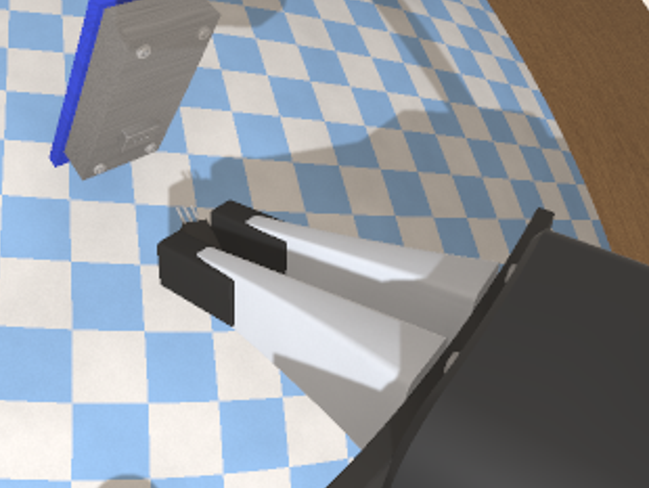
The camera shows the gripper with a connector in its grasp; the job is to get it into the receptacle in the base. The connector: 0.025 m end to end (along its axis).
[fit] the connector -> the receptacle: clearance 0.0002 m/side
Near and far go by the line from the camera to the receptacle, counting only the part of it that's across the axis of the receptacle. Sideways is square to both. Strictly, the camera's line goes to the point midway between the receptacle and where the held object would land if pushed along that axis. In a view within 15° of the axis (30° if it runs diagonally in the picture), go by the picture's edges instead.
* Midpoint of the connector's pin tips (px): (184, 207)
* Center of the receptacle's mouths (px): (140, 139)
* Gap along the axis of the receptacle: 28.1 mm
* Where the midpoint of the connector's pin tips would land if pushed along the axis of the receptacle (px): (138, 140)
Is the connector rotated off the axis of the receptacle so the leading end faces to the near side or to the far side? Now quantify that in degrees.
Unclear from this view: somewhere between 6 deg to the far side and 36 deg to the far side. A closer look or another angle would help.
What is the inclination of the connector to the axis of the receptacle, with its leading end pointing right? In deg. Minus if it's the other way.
+7
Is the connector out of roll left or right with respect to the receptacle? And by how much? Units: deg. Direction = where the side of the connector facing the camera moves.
Can't tell exactly from this view: probably between 6 deg left and 45 deg right. I'd look again from closer, or from another side.
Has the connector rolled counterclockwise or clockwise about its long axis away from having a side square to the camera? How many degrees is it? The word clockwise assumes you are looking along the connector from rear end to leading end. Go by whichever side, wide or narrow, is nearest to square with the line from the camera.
Can't tell exactly from this view: probably between 53 deg clockwise and 2 deg clockwise. I'd look again from closer, or from another side.
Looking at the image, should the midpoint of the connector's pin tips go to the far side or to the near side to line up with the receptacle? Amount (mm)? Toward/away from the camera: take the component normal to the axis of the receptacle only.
Far side, 0.7 mm
